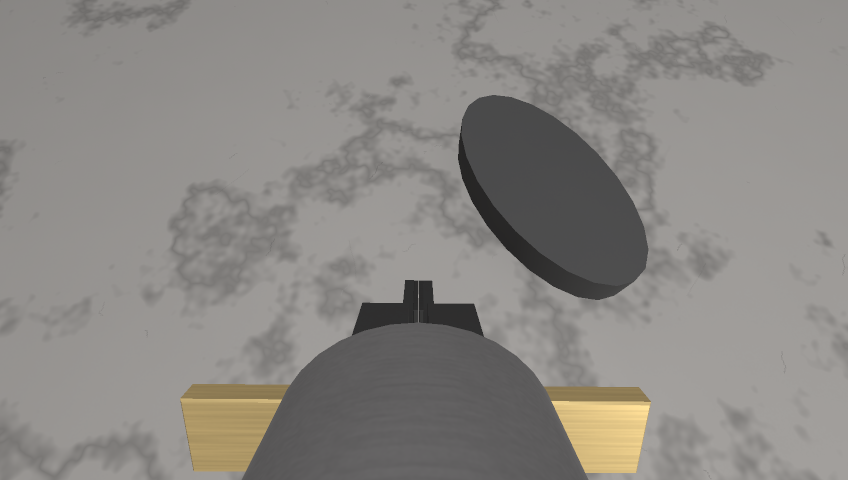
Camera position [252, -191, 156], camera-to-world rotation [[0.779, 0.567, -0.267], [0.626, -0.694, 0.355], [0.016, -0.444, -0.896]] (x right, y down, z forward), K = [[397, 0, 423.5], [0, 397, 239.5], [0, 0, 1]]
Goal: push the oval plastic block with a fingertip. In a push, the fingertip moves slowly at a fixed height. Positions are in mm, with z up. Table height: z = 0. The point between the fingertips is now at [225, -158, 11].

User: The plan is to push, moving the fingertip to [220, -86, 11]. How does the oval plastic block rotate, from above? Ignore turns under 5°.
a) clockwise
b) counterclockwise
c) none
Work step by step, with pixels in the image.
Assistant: The push goes from [418, 308] to [511, 178].
In the image, it goes mostly up.
The center of mass is at [541, 189].
The push's line passes left of the center of mass.
Pushing up, left of the center of mass, turns it clockwise.
Answer: a

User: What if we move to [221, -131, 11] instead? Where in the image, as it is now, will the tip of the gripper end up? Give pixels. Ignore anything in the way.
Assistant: [451, 252]
